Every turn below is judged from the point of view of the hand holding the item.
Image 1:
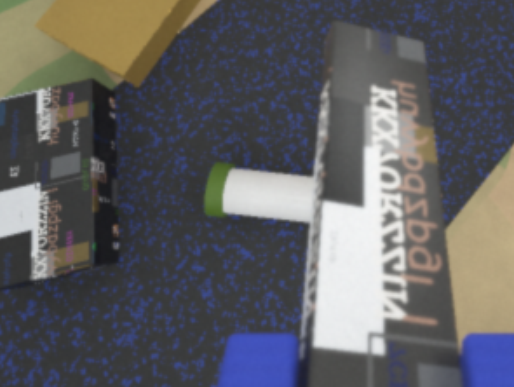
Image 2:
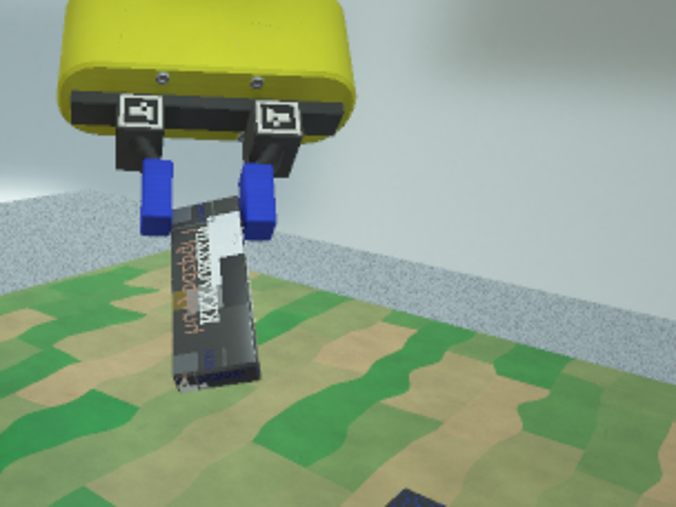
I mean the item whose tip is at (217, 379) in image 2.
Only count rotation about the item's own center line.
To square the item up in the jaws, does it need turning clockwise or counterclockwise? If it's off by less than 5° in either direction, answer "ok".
Counterclockwise

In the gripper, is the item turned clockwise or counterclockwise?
Clockwise
